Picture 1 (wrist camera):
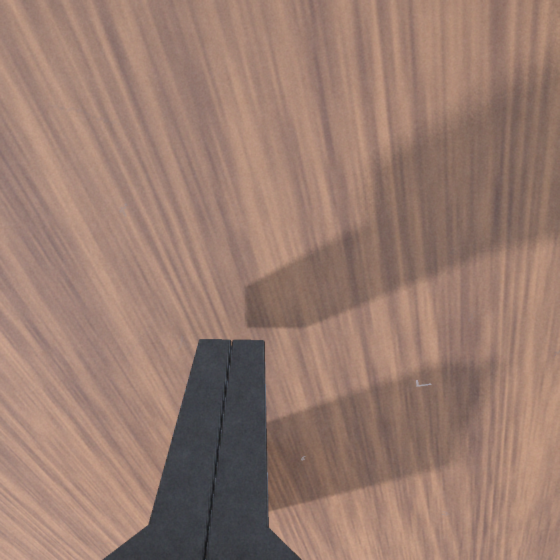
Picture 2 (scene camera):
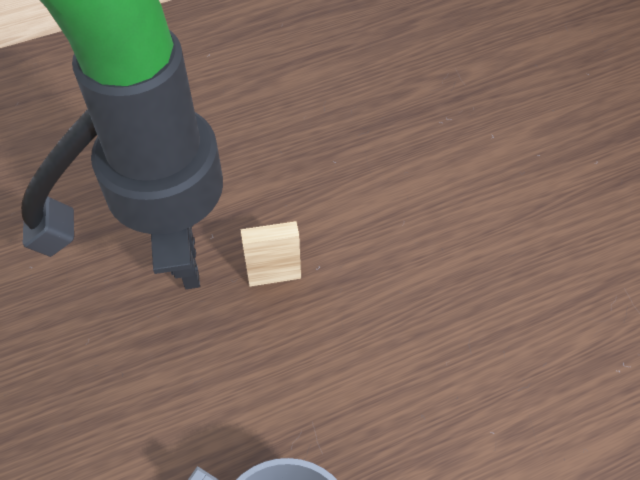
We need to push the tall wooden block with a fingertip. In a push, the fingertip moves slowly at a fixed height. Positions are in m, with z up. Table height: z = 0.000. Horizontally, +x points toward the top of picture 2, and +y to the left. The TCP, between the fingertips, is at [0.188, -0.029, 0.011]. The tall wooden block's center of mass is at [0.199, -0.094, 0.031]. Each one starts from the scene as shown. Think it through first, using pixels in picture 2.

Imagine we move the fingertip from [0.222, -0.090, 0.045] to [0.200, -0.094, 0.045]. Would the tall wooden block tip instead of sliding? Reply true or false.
Center of mass: [272, 255]
Path: [266, 221] to [270, 244]
The push is 0.045 m up, and the edge of the base is 0.007 m past the center of mass.
Tipping takes table friction over about 0.2, and most tables have more.
Answer: true

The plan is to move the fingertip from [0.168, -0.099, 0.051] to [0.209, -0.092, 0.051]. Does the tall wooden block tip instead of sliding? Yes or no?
Center of mass: [272, 255]
Path: [276, 277] to [268, 231]
The push is 0.051 m up, and the edge of the base is 0.007 m past the center of mass.
Tipping takes table friction over about 0.1, and most tables have more.
Answer: Yes

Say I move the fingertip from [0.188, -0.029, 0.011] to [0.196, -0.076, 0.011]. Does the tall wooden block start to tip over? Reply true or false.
Center of mass: [272, 255]
Path: [192, 281] to [251, 272]
The push is 0.011 m up, and the edge of the base is 0.021 m past the center of mass.
Tipping takes table friction over about 1.9, and most tables have less.
Answer: false

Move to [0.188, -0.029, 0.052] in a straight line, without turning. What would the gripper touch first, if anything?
Path of the gripper's tip: [192, 281] to [183, 252]
Height above the table: 0.011 m to 0.052 m
Nothing is in the way.
Answer: Nothing

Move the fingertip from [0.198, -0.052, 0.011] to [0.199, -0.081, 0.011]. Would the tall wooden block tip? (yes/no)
Center of mass: [272, 255]
Path: [221, 269] to [256, 268]
The push is 0.011 m up, and the edge of the base is 0.021 m past the center of mass.
Tipping takes table friction over about 1.9, and most tables have less.
Answer: no
